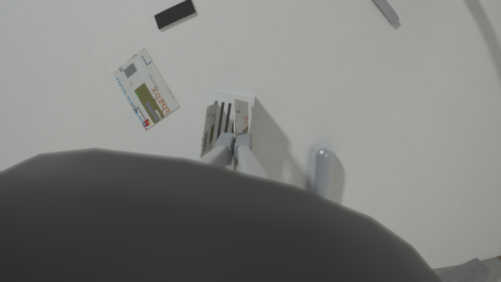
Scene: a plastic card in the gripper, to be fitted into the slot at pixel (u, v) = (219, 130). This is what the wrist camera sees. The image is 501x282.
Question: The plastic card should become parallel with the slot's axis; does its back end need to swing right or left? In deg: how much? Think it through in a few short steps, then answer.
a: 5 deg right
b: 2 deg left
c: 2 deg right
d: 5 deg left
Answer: Leading end at (247, 130)
50 mm back along its center line: (241, 136)
If it were straight, that would be at (247, 143)
The difference has a component of 5.6 px left
At about 1.33 px/mm, that's 5.6 / 1.33 = 4.2 mm
Its back end leans asin(4.2 / 50) = 5° that way, so its leading end points right
Answer: a

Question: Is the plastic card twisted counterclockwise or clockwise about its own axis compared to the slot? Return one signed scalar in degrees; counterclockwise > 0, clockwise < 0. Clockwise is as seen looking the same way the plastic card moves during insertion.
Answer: 9

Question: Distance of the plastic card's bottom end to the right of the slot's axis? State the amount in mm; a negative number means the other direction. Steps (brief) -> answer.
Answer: Leading end at (247, 130), slot at (219, 130)
Gap along the axis ≈ 5.3 mm
Pushed straight in, it lands at (248, 129)
Its miss has a component of 28.8 px right
Scale that way ≈ 1.01 px/mm
Offset = 28.8 / 1.01 = 28.5 mm
Answer: 28.5

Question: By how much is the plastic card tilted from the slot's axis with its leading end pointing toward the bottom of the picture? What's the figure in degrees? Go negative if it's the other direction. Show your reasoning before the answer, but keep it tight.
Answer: Leading end at (247, 130)
50 mm back along its center line: (241, 136)
If it were straight, that would be at (247, 143)
The difference has a component of 6.6 px toward the top of the picture
At about 1.29 px/mm, that's 6.6 / 1.29 = 5.1 mm
Its back end leans asin(5.1 / 50) = 6° that way, so its leading end points toward the bottom of the picture
Answer: 6

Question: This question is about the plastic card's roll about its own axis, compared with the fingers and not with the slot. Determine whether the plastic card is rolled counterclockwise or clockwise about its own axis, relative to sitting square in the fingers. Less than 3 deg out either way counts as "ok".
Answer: ok

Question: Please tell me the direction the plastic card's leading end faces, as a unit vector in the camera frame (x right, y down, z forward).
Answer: [0.08, -0.14, 0.99]
